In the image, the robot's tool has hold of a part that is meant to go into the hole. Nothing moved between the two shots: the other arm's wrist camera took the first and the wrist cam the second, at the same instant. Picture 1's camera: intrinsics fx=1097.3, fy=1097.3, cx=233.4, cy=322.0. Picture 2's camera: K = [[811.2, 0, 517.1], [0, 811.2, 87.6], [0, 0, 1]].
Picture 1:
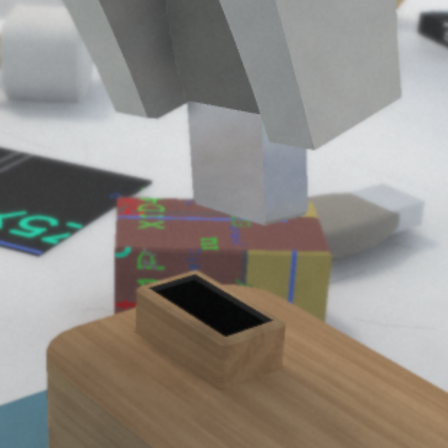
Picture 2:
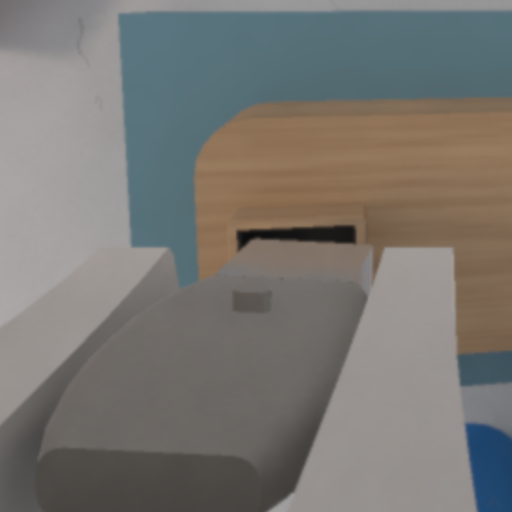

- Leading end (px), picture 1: (249, 209)
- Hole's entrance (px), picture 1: (209, 303)
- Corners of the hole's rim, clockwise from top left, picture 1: (153, 288), (194, 276), (268, 319), (226, 334)
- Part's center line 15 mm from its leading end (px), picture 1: (243, 79)
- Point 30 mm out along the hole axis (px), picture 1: (222, 61)
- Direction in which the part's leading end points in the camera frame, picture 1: [0.05, 0.93, 0.36]
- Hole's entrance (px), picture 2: (297, 254)
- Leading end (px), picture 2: (313, 266)
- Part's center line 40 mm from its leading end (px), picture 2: (167, 462)
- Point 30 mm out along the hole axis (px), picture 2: (264, 351)
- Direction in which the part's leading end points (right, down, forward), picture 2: [0.00, -0.12, 0.99]
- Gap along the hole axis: 13.1 mm
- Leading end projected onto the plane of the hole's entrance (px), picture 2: (321, 234)
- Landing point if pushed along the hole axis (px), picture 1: (242, 308)
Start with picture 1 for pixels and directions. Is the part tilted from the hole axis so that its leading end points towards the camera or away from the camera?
Towards
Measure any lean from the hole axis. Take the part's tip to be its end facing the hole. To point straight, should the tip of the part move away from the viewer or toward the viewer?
away
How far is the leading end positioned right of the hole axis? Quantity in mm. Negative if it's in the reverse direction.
4.1
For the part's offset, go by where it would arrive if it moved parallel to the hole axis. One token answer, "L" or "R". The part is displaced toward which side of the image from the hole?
R
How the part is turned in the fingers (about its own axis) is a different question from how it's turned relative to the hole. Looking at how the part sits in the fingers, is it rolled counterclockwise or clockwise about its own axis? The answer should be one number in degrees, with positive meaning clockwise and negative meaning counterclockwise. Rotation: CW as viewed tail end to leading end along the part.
3
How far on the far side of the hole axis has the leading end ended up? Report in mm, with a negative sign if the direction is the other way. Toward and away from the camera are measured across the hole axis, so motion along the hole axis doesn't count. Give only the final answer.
-0.7
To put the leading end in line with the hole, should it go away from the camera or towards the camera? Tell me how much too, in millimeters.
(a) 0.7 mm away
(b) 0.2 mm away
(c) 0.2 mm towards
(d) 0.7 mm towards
a
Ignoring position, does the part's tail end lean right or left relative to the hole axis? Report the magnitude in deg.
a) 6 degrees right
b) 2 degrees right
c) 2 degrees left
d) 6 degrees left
d
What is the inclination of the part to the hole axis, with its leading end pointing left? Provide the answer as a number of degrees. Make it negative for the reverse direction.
-6
